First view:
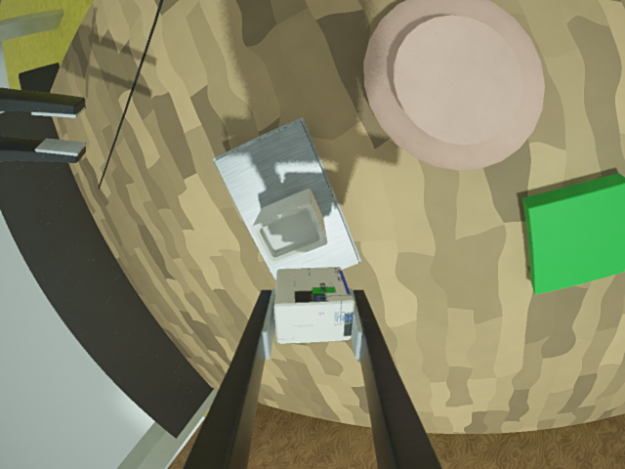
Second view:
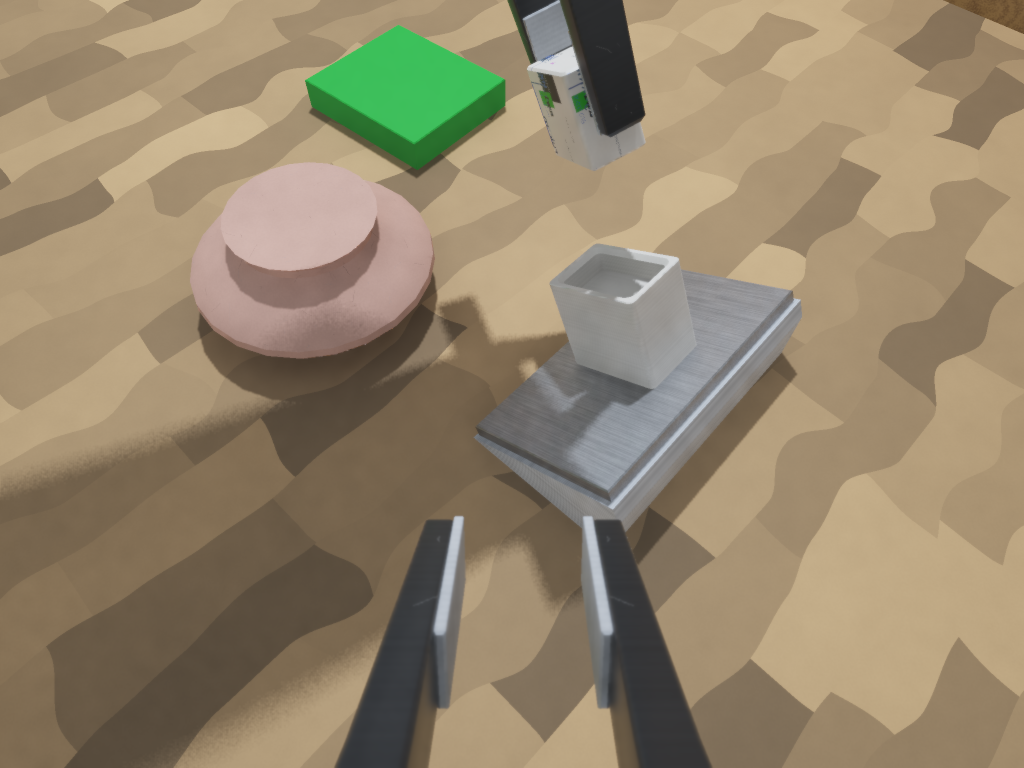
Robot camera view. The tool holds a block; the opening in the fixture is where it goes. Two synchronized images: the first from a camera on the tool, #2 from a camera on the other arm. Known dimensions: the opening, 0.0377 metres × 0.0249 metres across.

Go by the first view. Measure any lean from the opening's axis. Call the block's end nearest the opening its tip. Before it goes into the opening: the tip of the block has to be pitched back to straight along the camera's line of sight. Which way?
Toward the lens
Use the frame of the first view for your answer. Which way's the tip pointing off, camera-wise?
Away from the camera.
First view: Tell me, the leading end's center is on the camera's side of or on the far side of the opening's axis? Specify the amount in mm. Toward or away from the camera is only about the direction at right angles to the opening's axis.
Far side, 12 mm
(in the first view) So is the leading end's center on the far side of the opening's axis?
Yes
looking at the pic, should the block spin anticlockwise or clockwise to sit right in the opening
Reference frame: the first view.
anticlockwise
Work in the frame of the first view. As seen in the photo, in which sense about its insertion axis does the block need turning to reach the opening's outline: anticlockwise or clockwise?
anticlockwise
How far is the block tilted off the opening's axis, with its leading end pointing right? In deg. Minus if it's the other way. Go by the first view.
-3
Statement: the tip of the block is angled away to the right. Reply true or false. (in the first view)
false
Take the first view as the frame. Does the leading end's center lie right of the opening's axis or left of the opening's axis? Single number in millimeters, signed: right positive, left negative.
15
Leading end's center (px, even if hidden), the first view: (309, 285)
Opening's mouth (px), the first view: (289, 235)
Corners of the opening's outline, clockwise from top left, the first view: (257, 230), (307, 210), (321, 241), (273, 259)
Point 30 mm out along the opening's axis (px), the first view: (286, 254)
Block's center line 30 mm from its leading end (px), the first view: (313, 315)
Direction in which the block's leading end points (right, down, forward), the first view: [-0.08, -0.35, 0.93]
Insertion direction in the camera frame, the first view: [-0.02, -0.37, 0.93]
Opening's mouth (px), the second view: (611, 270)
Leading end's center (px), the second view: (599, 150)
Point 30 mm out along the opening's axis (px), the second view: (594, 206)
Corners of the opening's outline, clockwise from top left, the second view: (560, 279), (596, 248), (666, 261), (629, 295)
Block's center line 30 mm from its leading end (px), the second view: (576, 75)
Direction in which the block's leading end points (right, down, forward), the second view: [0.35, 0.76, 0.55]
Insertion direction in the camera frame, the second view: [0.31, 0.74, 0.59]
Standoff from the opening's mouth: 44 mm
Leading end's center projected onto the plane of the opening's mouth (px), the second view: (624, 246)
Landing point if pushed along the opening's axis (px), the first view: (308, 253)
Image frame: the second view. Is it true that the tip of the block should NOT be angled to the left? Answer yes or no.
no
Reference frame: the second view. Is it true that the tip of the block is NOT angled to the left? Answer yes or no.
yes
